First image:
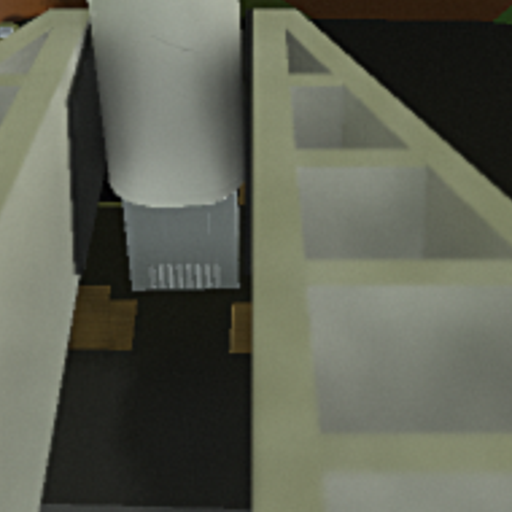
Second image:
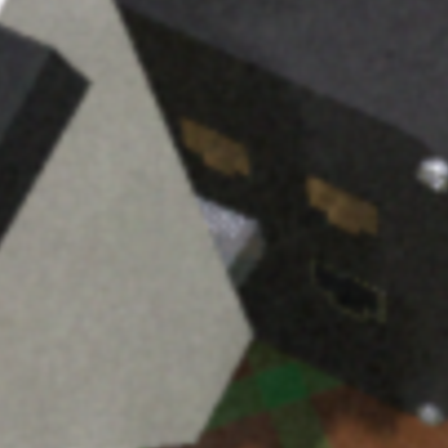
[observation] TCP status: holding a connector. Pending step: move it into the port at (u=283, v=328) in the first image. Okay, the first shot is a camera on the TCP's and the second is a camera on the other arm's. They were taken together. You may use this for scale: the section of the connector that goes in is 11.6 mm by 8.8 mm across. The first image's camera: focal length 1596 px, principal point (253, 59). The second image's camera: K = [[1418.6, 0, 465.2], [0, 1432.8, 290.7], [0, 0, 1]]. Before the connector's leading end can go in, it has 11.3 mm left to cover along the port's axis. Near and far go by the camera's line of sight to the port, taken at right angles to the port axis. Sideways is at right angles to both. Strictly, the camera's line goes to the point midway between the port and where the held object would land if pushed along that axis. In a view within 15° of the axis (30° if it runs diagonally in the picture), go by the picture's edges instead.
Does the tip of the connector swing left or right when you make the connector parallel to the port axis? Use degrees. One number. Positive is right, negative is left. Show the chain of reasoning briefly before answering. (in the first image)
Tip at (187, 269)
30 mm back along its center line: (168, 50)
If it were straight, that would be at (173, 71)
The difference has a component of 4.8 px left
At about 10.2 px/mm, that's 4.8 / 10.2 = 0.5 mm
Its tail end leans asin(0.5 / 30) = 1° that way, so its tip points right
Final answer: -1

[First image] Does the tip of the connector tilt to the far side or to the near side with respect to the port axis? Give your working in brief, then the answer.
If it were straight, the connector would be seen about 40° from end-on
It's seen about 46° from end-on
Its tail end leans 46 - 40 = 6° to the far side, so its tip points to the near side
Final answer: Near side
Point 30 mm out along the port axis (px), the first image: (282, 147)
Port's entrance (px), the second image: (215, 146)
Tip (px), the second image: (230, 220)
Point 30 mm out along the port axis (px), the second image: (98, 284)
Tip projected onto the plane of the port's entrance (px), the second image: (271, 169)
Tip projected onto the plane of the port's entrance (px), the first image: (191, 332)
